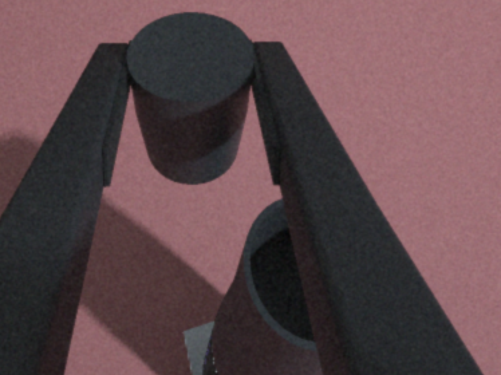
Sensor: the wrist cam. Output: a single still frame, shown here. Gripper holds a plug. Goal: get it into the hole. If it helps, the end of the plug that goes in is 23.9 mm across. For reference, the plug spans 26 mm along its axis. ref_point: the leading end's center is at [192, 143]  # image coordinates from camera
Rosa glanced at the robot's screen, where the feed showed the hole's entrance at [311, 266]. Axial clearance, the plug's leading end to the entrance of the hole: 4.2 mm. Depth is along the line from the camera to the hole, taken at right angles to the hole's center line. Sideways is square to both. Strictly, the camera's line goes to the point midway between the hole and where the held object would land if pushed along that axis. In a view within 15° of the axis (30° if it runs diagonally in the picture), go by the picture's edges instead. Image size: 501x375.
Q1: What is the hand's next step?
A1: Swing the plug's tail end 8.1° right and 11.3° toward the camera, pivoting on its leading end. Move the plug 0.0300 m right and 0.0126 m toward the camera. Then slide it straight in.
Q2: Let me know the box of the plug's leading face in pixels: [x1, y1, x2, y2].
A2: [146, 107, 238, 184]
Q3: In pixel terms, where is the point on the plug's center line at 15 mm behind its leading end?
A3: [191, 93]
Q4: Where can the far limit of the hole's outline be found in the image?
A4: [322, 205]
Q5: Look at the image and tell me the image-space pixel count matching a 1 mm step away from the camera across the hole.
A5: 5.5
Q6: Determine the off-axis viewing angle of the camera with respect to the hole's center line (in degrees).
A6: 20.5
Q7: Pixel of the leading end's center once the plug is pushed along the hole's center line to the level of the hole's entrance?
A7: [191, 151]
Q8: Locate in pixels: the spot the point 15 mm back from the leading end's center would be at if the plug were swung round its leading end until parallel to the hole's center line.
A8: [196, 108]
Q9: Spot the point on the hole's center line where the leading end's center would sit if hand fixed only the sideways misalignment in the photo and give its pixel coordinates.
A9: [315, 259]
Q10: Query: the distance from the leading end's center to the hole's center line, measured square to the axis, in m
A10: 0.0325
